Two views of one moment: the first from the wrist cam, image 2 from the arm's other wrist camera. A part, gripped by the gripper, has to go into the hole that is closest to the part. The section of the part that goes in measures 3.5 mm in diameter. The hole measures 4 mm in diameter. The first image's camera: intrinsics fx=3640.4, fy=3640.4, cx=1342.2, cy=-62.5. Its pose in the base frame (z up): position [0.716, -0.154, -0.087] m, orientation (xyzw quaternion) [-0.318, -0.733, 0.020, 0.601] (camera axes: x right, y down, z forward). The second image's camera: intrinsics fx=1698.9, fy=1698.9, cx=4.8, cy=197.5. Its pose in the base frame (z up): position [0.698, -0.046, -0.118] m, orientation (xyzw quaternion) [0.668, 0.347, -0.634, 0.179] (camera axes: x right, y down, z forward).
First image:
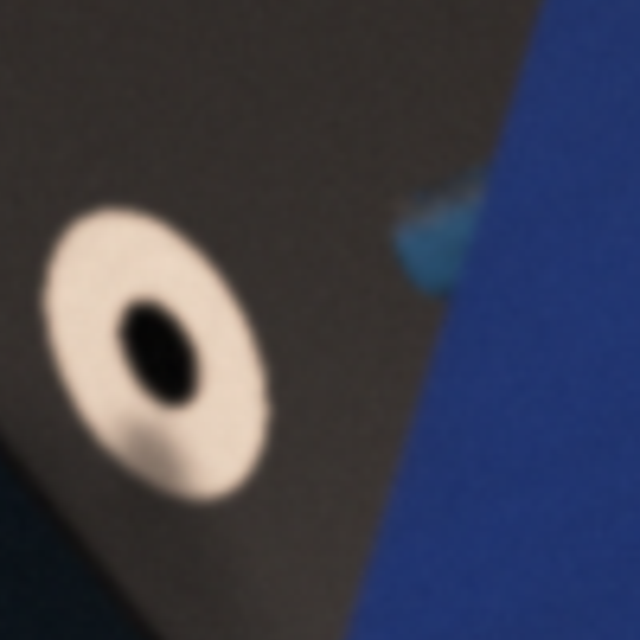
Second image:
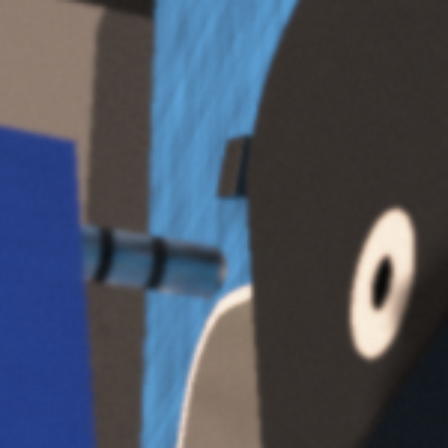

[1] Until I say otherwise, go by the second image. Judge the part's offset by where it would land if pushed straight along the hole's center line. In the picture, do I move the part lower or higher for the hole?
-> Move it higher in the picture.

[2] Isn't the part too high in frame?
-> No

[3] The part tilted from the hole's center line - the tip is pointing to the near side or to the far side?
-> far side

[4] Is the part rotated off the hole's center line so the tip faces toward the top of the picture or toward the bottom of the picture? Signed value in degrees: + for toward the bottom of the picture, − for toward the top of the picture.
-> -3

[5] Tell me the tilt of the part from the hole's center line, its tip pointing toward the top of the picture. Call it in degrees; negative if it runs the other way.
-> +3

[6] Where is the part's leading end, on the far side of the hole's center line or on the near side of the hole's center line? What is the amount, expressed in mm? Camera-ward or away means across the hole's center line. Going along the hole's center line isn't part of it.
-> 1.6 mm to the near side

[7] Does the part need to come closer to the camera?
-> No.
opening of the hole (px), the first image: x=159, y=353
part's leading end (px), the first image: x=420, y=252
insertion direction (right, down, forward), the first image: [-0.87, 0.41, 0.28]
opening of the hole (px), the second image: x=382, y=283
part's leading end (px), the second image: x=220, y=272
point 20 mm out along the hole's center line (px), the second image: x=93, y=223
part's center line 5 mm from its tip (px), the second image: x=146, y=262
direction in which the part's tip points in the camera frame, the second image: [0.97, 0.15, 0.20]
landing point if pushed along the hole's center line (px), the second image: x=386, y=306
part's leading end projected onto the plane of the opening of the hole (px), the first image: x=134, y=391
